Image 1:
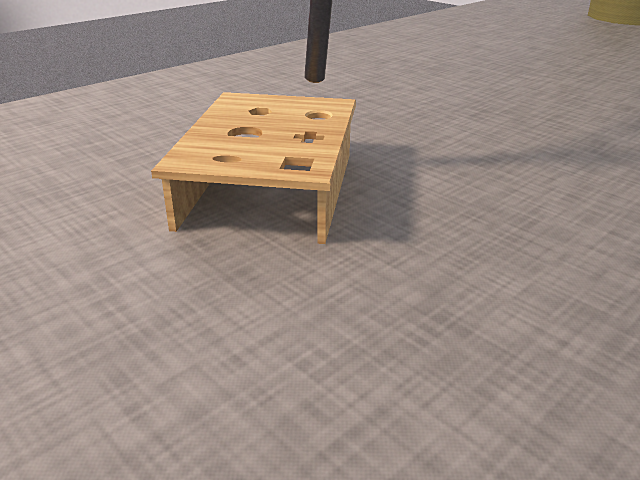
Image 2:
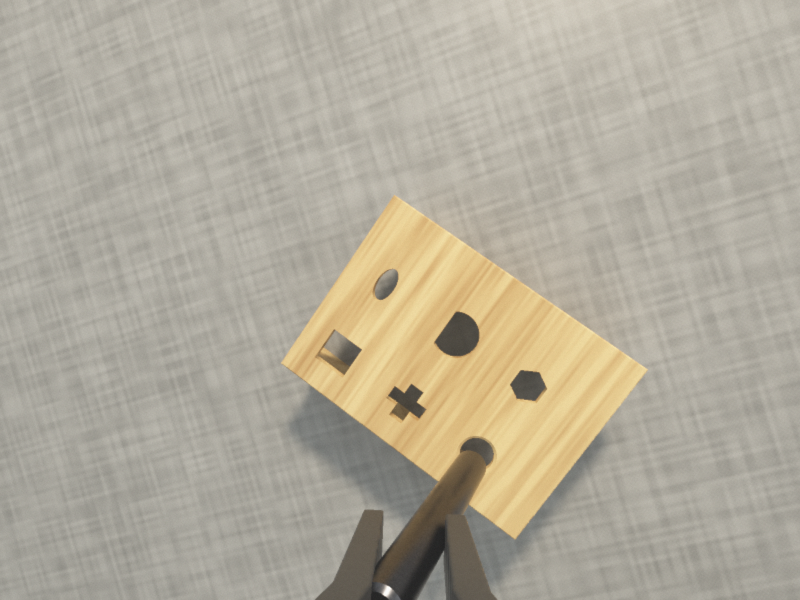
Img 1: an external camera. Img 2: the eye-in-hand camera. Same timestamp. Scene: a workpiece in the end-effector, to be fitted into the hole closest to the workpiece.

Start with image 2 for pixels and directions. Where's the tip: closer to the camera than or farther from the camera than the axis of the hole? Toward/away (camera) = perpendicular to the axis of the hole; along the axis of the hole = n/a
Closer
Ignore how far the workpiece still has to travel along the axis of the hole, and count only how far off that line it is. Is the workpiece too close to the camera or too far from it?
Too close
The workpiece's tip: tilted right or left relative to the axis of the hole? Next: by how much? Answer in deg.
11° right
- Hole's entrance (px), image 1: (318, 114)
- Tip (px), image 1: (314, 79)
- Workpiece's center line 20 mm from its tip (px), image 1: (318, 34)
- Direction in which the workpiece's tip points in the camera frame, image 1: [-0.09, 0.75, 0.65]
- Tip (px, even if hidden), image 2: (471, 465)
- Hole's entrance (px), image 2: (476, 455)
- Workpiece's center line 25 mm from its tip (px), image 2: (448, 500)
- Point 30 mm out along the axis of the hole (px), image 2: (474, 494)
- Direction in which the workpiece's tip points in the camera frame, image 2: [0.34, -0.04, 0.94]
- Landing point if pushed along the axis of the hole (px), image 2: (472, 446)
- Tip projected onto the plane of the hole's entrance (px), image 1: (314, 116)
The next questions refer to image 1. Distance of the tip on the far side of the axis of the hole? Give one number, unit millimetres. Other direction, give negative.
-2
